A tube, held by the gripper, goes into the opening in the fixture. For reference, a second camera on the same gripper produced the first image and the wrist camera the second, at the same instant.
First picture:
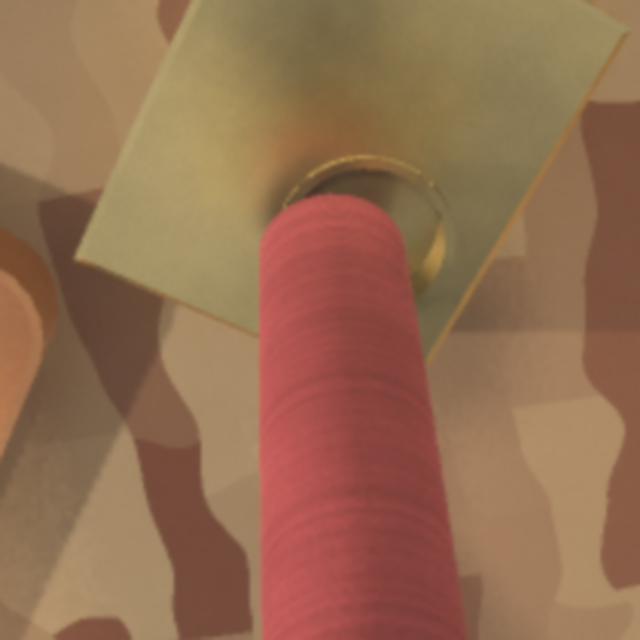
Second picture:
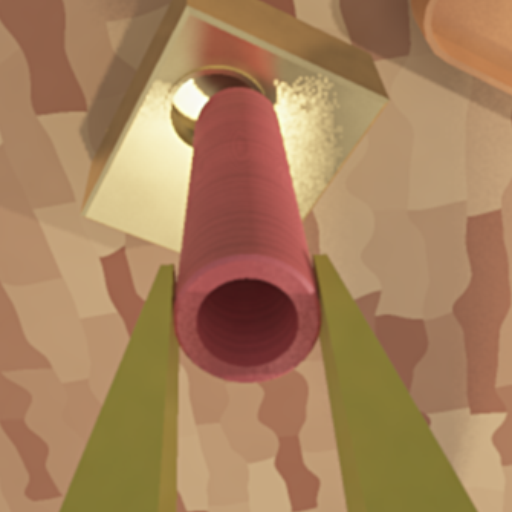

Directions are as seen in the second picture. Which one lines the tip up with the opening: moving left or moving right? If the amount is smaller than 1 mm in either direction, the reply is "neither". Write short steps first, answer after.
Tip at [237, 128], opening at [216, 115]
Gap along the axis ≈ 8.7 mm
Pushed straight in, it lands at [236, 116]
Its miss has a component of 20.5 px right
Scale that way ≈ 2.79 px/mm
Offset = 20.5 / 2.79 = 7.3 mm
Final answer: Left
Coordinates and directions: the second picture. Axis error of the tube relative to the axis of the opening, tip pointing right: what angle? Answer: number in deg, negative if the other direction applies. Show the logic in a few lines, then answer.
Tip at [237, 128]
50 mm back along its center line: [240, 183]
If it were straight, that would be at [244, 216]
The difference has a component of 2.5 px left
At about 3.42 px/mm, that's 2.5 / 3.42 = 0.7 mm
Its tail end leans asin(0.7 / 50) = 1° that way, so its tip points right
Final answer: 1
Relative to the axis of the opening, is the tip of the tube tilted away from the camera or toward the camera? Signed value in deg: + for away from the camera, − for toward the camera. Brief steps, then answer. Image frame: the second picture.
Tip at [237, 128]
50 mm back along its center line: [240, 183]
If it were straight, that would be at [244, 216]
The difference has a component of 31.2 px toward the camera
At about 2.76 px/mm, that's 31.2 / 2.76 = 11.3 mm
Its tail end leans asin(11.3 / 50) = 13° that way, so its tip points away from the camera
Final answer: 13
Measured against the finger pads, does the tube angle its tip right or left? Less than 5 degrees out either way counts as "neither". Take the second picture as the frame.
neither
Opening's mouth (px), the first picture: [366, 243]
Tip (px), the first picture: [331, 256]
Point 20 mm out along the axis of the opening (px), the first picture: [371, 279]
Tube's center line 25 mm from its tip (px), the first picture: [338, 331]
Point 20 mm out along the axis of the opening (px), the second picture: [217, 145]
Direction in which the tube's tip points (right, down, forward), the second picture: [0.03, -0.35, 0.94]
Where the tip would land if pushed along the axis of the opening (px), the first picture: [330, 241]
